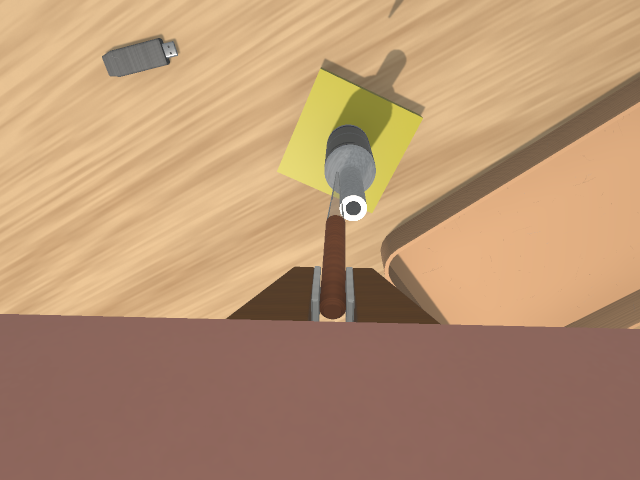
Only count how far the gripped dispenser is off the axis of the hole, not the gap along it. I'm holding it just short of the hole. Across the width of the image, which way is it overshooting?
To the left.
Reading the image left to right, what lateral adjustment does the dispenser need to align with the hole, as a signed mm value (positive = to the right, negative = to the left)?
+5.3 mm
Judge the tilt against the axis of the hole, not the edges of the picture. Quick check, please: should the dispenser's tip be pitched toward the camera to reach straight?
No
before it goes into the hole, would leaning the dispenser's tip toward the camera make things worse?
yes
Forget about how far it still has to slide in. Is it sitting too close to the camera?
Yes
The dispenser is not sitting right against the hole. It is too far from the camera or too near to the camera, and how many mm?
Too near to the camera, by 17.4 mm.
